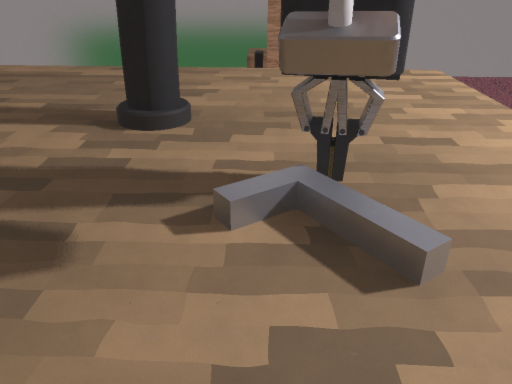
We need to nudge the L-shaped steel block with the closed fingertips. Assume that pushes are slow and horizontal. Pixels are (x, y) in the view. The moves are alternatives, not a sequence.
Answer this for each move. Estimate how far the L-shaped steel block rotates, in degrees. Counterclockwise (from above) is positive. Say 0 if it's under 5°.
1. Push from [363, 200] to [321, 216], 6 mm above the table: 0
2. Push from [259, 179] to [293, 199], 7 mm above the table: 0
